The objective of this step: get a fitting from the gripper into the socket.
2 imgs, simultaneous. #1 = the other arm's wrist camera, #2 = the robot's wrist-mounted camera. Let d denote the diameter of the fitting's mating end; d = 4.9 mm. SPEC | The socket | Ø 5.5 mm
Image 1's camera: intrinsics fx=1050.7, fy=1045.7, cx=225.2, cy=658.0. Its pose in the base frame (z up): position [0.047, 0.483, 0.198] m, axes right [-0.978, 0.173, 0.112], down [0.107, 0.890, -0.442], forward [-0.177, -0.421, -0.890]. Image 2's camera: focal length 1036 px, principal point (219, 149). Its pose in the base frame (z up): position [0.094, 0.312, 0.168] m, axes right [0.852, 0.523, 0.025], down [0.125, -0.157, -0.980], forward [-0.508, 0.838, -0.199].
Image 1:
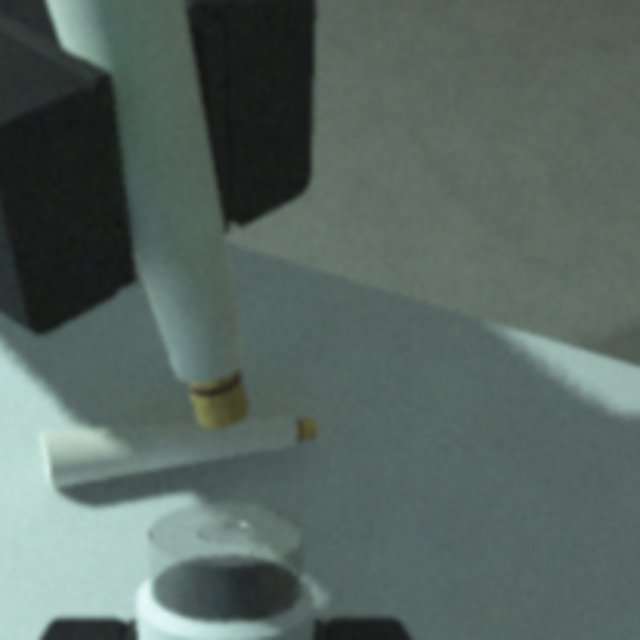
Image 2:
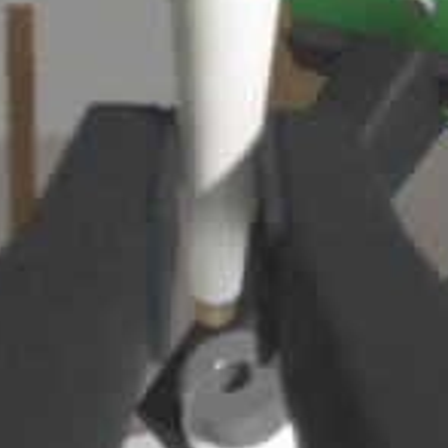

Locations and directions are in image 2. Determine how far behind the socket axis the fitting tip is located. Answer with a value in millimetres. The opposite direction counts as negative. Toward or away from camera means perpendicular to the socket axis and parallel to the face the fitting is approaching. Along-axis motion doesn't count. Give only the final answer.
1
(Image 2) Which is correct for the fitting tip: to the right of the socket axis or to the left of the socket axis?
Right
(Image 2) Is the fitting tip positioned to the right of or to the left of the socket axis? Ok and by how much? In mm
1 mm right
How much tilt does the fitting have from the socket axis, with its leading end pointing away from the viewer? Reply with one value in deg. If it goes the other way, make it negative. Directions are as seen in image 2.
6
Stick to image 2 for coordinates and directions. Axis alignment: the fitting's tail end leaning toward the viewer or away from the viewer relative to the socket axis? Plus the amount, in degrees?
6 deg toward
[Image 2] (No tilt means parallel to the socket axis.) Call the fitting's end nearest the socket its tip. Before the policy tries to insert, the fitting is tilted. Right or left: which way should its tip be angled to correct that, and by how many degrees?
Right, 16 degrees
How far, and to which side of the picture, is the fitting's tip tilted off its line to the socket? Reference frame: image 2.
16° to the left
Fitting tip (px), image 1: (224, 415)
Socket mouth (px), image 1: (225, 532)
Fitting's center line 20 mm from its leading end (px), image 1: (168, 200)
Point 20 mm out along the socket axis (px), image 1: (225, 330)
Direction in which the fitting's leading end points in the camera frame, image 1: [0.23, 0.73, 0.65]
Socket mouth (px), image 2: (231, 375)
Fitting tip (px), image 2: (213, 312)
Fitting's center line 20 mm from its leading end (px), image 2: (217, 201)
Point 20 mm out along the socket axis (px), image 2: (190, 280)
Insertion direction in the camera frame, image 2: [0.26, 0.74, 0.62]
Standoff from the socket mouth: 12 mm
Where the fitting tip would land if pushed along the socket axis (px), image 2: (237, 369)
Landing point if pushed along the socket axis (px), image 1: (224, 537)
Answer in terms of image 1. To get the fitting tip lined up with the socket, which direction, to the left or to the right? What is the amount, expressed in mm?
0 mm
